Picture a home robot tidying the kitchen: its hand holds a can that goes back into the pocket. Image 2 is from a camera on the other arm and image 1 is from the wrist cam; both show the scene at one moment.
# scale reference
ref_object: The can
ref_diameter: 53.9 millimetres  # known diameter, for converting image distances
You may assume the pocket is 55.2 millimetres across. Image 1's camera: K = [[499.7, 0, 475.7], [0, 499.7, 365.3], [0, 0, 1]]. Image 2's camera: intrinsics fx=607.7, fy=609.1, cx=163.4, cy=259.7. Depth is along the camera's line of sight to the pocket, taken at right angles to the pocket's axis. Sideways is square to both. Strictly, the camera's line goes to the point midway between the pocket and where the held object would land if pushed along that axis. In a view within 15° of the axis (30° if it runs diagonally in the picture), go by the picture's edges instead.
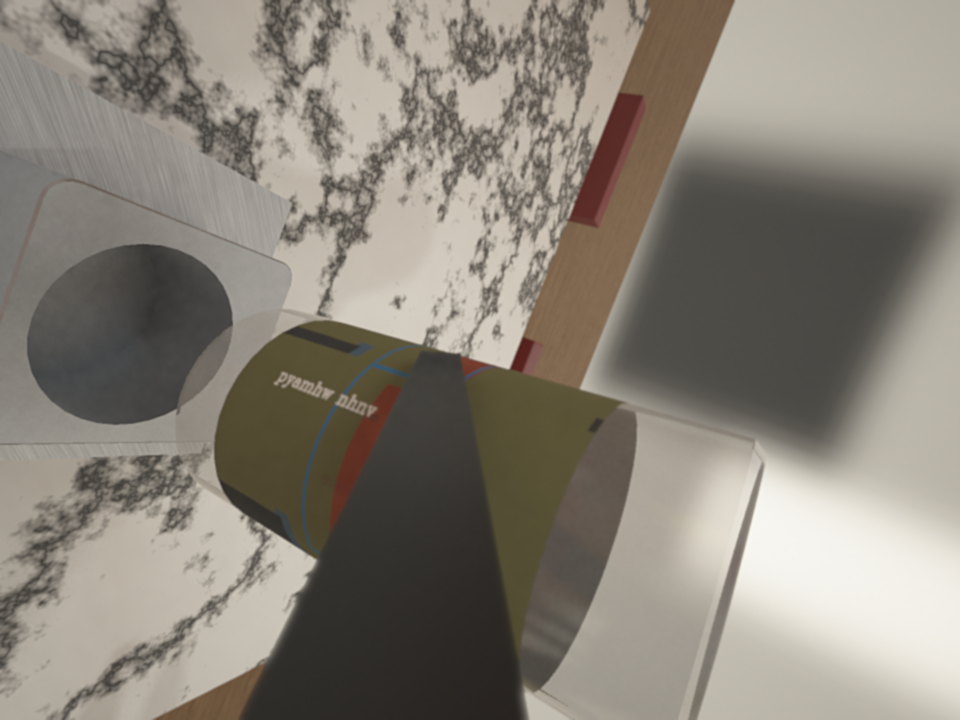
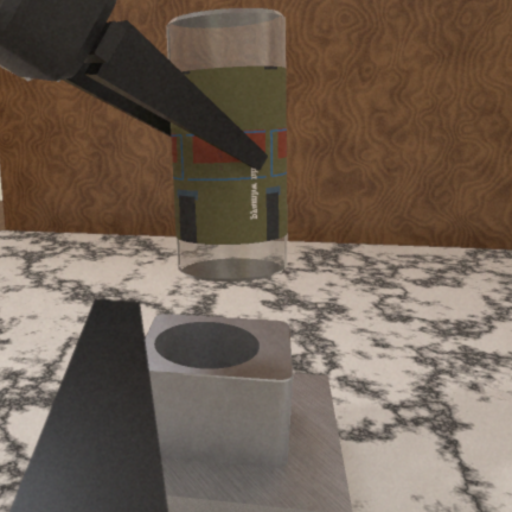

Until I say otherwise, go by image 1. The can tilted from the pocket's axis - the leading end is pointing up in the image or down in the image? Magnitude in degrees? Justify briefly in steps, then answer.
Leading end at [271, 402]
50 mm back along its center line: [409, 463]
If it were straight, that would be at [409, 482]
The difference has a component of 16.3 px up in the image
At about 4.44 px/mm, that's 16.3 / 4.44 = 3.7 mm
Its tail end leans asin(3.7 / 50) = 4° that way, so its leading end points down in the image
Answer: Down, 4°
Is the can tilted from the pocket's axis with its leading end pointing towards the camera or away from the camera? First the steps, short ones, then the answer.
If it were straight, the can would be seen about 46° from end-on
It's seen about 41° from end-on
Its tail end leans 46 - 41 = 5° towards the camera, so its leading end points away from the camera
Answer: Away
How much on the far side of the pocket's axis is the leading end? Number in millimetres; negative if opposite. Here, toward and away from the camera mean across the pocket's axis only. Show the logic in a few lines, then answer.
Image 1: leading end at [271, 402], pocket at [146, 337]
Image 2: leading end at [232, 269], pocket at [206, 343]
Let g be the gap along the axis, d the offset away from image 1's camera, and s the offset downward in image 1
s ≈ -1.8 mm
In image 1 it looks 33.7 mm out along the axis: 0.55 g + 0.84 d + 0.01 s = 33.7
In image 2 it looks 36.7 mm out along the axis: 0.9 g - 0.19 d - 0.4 s = 36.7
Solving: g = 42.6 mm, d = 12.3 mm
Answer: 12.3
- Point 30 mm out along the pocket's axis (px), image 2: [207, 290]
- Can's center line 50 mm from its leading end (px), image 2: [229, 167]
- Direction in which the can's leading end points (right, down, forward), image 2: [0.05, 0.98, 0.21]
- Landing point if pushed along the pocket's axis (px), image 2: [229, 347]
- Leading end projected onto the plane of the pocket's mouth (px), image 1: [182, 352]
